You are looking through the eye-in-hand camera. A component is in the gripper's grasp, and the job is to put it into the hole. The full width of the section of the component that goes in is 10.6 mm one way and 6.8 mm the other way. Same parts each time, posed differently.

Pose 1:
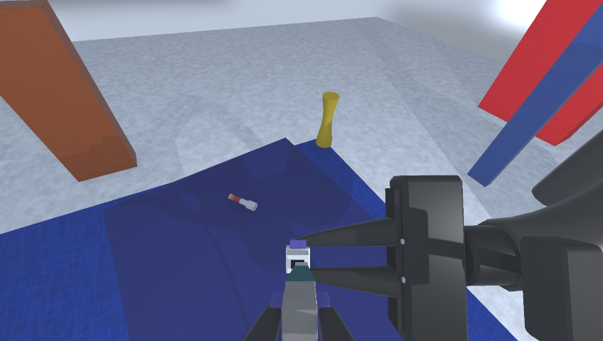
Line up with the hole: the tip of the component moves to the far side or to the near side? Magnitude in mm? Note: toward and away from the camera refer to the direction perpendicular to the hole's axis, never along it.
Near side, 0.3 mm
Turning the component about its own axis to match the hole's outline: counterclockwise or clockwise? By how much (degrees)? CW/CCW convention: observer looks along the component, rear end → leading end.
0°
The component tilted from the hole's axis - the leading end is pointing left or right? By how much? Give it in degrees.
0°
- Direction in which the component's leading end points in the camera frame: [0.01, -0.01, 1.00]

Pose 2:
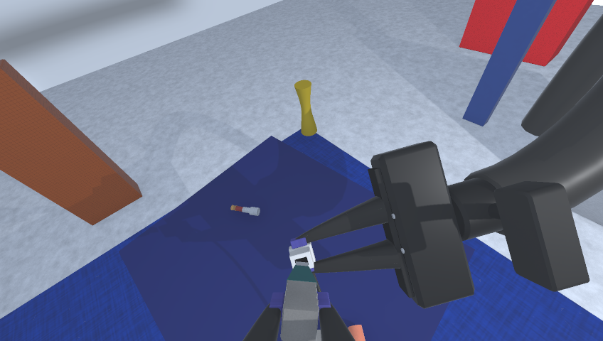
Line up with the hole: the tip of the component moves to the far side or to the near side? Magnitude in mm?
Far side, 3.5 mm
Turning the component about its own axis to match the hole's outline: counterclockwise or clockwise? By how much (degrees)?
Counterclockwise, 20°
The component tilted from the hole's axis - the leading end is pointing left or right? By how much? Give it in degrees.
Left, 1°
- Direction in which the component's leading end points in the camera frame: [0.01, -0.01, 1.00]

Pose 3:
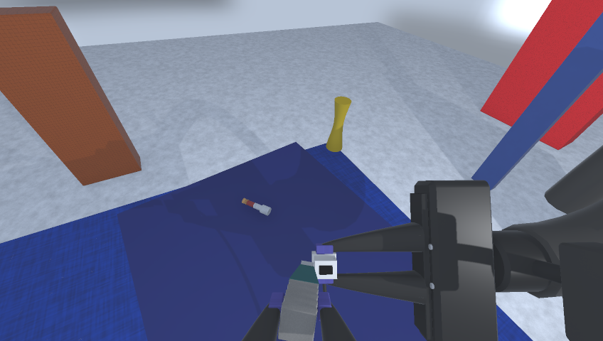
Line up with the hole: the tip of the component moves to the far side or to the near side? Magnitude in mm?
Far side, 6.6 mm
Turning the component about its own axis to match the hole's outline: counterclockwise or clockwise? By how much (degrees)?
Counterclockwise, 8°
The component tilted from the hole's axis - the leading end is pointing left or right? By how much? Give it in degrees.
Right, 5°
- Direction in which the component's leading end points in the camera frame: [0.10, -0.02, 1.00]

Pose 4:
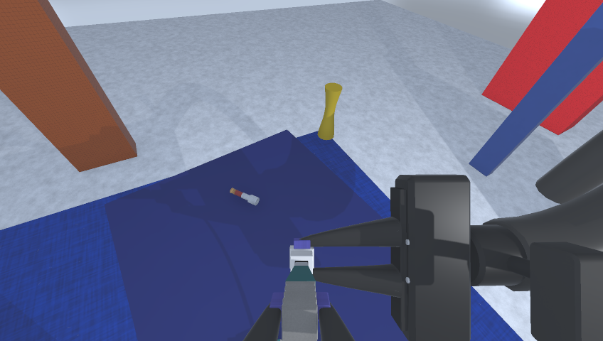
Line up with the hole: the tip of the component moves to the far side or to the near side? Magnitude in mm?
0.0 mm
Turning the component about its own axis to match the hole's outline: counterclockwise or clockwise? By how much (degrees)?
0°
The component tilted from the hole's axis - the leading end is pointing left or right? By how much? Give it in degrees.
0°
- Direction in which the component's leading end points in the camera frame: [0.01, -0.01, 1.00]

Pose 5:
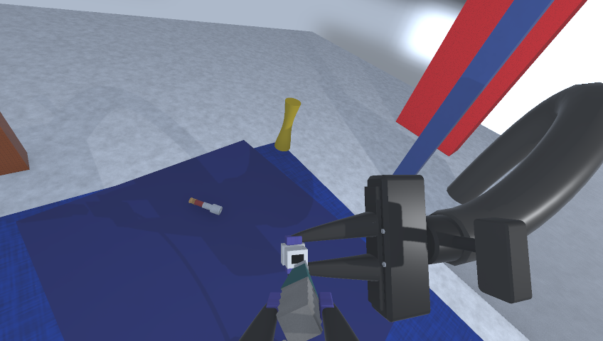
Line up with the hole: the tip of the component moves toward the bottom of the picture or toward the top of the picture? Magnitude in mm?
Up, 2.1 mm
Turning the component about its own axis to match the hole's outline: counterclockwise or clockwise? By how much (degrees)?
Clockwise, 25°
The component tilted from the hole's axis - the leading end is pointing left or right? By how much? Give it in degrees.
Right, 16°
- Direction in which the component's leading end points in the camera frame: [0.01, -0.01, 1.00]

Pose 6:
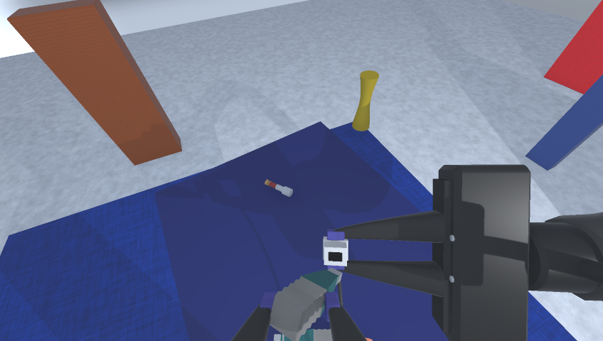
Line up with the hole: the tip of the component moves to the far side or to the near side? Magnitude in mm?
Near side, 12.8 mm
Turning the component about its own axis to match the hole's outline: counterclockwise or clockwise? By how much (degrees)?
Counterclockwise, 14°
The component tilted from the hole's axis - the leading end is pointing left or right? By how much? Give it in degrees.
Right, 20°
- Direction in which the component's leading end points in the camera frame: [0.48, 0.07, 0.87]

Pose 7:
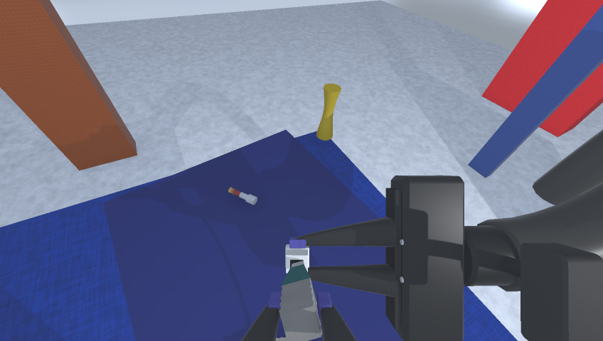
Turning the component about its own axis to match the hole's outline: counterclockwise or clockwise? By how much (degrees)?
Clockwise, 15°
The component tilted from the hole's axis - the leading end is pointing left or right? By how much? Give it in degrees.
Left, 3°
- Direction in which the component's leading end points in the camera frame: [-0.03, -0.01, 1.00]

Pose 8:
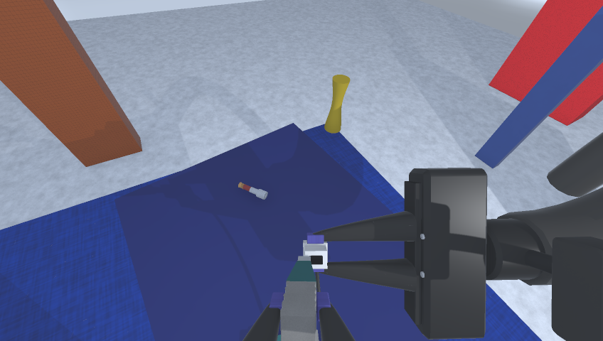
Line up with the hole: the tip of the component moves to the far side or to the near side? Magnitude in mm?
Far side, 0.9 mm
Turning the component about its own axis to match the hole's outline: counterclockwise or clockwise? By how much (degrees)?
0°
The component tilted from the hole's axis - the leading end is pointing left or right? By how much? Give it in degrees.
Right, 2°
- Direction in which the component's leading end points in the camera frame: [0.06, -0.11, 0.99]
